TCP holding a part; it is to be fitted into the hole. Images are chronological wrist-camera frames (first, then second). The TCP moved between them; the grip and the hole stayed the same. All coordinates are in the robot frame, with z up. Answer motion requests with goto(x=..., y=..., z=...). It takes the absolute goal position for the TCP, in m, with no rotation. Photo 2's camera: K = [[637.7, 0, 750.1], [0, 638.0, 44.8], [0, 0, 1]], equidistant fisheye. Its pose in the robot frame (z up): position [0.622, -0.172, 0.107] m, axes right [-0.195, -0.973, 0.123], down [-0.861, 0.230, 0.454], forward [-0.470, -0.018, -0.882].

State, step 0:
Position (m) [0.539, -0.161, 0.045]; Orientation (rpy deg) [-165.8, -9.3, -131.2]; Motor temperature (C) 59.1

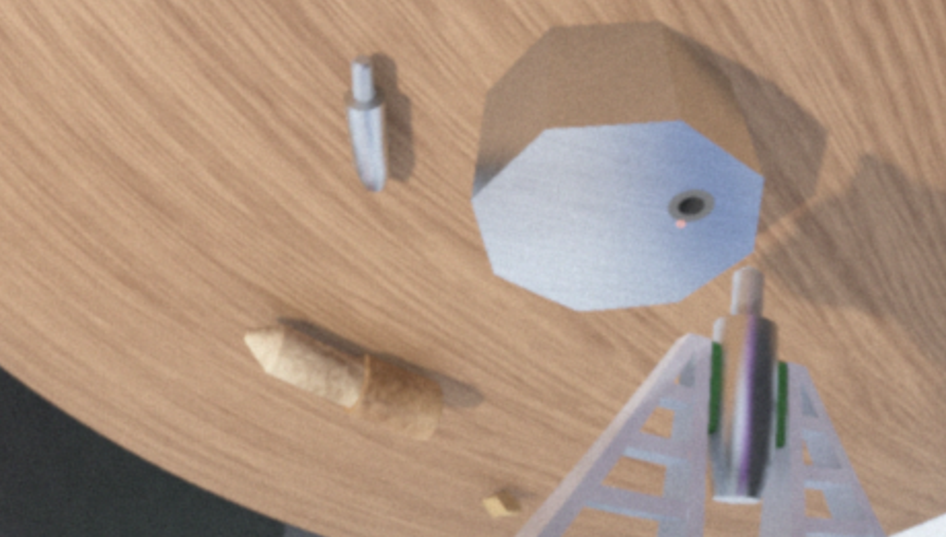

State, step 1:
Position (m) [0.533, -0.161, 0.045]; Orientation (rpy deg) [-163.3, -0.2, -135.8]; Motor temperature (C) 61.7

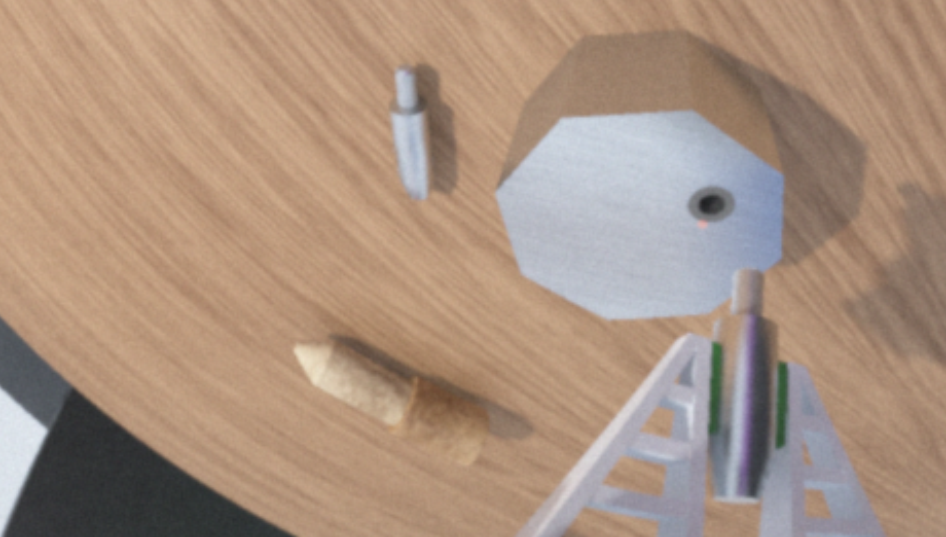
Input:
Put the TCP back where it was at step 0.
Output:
goto(x=0.539, y=-0.161, z=0.045)
